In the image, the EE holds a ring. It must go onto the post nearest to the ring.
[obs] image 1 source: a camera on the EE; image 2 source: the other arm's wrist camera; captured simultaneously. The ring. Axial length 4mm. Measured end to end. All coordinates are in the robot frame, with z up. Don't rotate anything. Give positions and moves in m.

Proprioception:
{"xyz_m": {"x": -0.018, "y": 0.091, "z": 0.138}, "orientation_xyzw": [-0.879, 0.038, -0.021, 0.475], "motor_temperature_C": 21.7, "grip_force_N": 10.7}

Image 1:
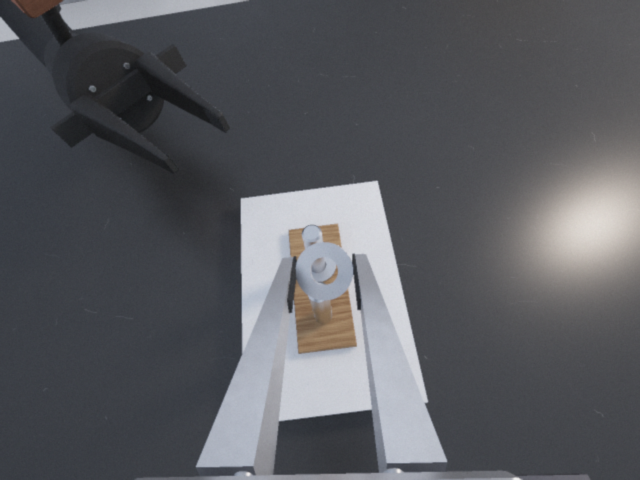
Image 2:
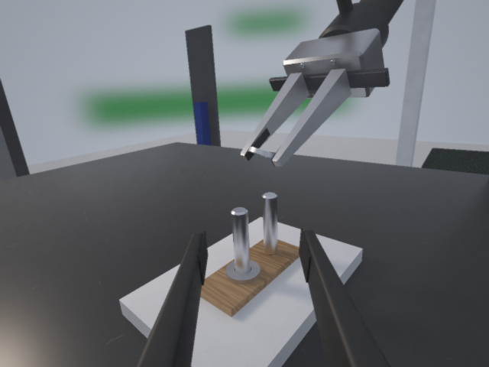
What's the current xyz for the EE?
{"x": -0.018, "y": 0.091, "z": 0.138}
